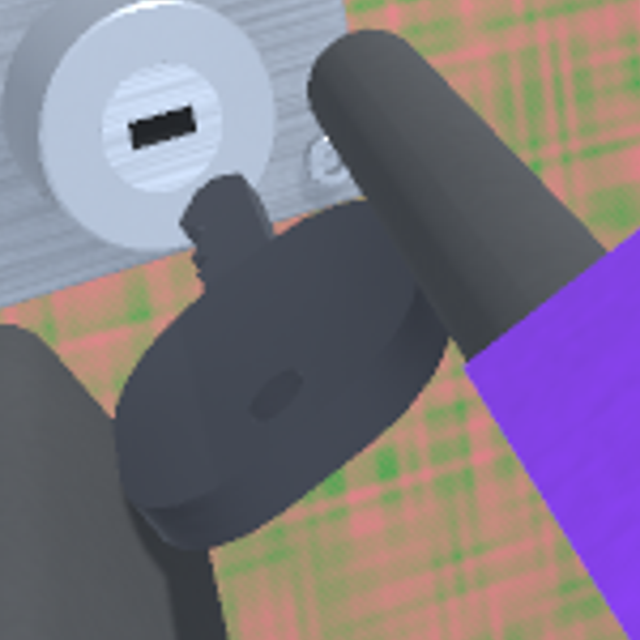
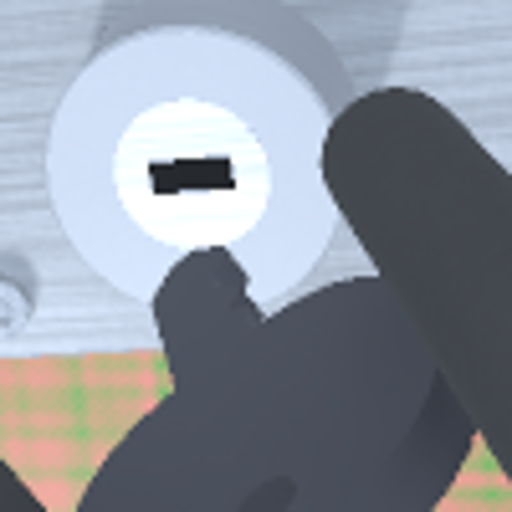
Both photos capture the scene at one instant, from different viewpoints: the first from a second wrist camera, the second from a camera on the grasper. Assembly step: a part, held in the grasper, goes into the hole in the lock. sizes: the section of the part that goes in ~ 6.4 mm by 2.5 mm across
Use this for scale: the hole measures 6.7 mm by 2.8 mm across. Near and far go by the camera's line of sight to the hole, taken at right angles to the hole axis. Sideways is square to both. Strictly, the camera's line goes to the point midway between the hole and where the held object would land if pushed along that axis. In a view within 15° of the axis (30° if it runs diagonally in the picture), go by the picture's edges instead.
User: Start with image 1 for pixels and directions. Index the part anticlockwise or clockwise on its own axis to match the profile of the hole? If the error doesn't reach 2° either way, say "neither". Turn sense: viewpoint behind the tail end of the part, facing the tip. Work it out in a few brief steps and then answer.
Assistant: Across its tip, its midline runs from (204, 202) to (222, 188)
Matched to the hole, that would run from (202, 197) to (225, 193)
So it's rolled about 29° anticlockwise
So: clockwise
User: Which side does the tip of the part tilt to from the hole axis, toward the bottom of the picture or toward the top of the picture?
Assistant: up
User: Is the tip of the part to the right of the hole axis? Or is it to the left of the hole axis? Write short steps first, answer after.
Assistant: Tip at (213, 195), hole at (162, 127)
Gap along the axis ≈ 20.2 mm
Pushed straight in, it lands at (129, 138)
Its miss has a component of 33.4 px to the left
Scale that way ≈ 9.87 px/mm
Offset = 33.4 / 9.87 = 3.4 mm
So: left
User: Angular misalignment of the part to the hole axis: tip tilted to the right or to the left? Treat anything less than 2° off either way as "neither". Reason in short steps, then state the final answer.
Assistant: Tip at (213, 195)
30 mm back along its center line: (273, 359)
If it were straight, that would be at (397, 318)
The difference has a component of 115.4 px to the left
At about 14.0 px/mm, that's 115.4 / 14.0 = 8.2 mm
Its tail end leans asin(8.2 / 30) = 16° that way, so its tip points to the right
So: right
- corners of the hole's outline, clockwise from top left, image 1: (127, 122), (192, 104), (197, 132), (132, 150)
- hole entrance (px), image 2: (191, 175)
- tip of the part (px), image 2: (193, 271)
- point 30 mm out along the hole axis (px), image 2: (117, 337)
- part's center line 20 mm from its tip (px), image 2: (235, 389)
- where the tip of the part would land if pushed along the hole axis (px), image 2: (234, 169)
